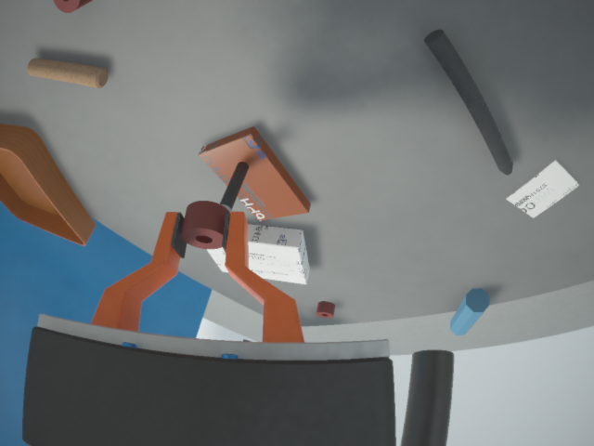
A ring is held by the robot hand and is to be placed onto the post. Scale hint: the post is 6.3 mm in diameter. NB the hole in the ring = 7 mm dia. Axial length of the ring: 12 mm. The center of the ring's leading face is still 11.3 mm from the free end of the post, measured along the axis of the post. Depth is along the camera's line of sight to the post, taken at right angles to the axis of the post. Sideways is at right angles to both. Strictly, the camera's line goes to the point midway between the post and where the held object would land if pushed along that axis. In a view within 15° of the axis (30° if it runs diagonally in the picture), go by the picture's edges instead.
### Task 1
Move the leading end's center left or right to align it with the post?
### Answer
right
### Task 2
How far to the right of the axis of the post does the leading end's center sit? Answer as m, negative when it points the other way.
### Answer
-0.0060
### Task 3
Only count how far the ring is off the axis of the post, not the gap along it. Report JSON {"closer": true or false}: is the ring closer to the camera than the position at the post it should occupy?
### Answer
{"closer": true}
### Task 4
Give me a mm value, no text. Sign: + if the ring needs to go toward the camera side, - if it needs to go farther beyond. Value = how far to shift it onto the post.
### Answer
-10.2
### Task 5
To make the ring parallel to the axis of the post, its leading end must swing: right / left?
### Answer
right
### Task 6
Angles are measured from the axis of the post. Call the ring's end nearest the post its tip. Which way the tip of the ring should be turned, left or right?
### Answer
It should be turned to the right.
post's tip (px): (224, 208)
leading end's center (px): (208, 212)
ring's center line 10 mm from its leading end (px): (204, 234)
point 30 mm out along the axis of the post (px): (202, 265)
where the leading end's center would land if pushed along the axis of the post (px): (217, 192)
